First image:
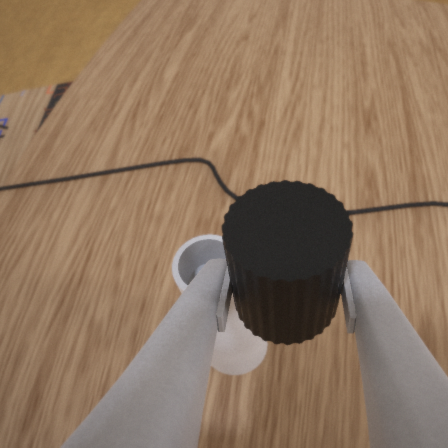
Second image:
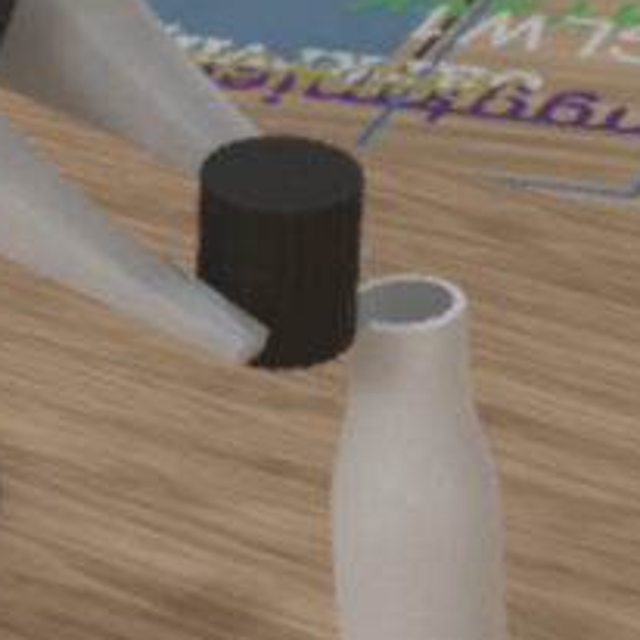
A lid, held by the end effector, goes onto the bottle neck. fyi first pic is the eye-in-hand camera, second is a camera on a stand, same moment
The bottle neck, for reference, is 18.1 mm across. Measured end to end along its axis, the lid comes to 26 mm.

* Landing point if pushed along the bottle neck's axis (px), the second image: [276, 345]
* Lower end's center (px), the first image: [286, 298]
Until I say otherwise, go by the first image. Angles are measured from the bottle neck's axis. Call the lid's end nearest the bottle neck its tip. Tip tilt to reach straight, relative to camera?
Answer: 6° away from the camera.
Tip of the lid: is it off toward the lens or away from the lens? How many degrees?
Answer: Toward the lens, 6°
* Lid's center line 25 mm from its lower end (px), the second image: [281, 178]
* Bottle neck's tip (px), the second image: [404, 301]
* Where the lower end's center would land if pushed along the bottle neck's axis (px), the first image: [286, 302]
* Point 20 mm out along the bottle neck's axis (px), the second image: [397, 179]
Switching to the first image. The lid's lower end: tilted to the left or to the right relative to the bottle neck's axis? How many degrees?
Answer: Left, 1 degree
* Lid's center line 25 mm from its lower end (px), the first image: [287, 228]
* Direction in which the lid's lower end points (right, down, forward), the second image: [0.02, 0.87, 0.50]
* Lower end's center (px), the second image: [275, 329]
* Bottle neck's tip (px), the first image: [206, 264]
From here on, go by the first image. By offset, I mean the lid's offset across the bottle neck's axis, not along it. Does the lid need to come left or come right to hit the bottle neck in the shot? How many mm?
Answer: Left, 17 mm
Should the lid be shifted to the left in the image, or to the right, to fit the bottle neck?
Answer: It should be shifted to the left.
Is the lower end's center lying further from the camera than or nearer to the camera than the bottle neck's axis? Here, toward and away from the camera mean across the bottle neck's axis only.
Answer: Nearer
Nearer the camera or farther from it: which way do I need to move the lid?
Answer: Farther from it.
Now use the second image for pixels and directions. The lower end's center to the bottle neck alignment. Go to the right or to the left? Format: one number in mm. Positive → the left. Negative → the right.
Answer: -19
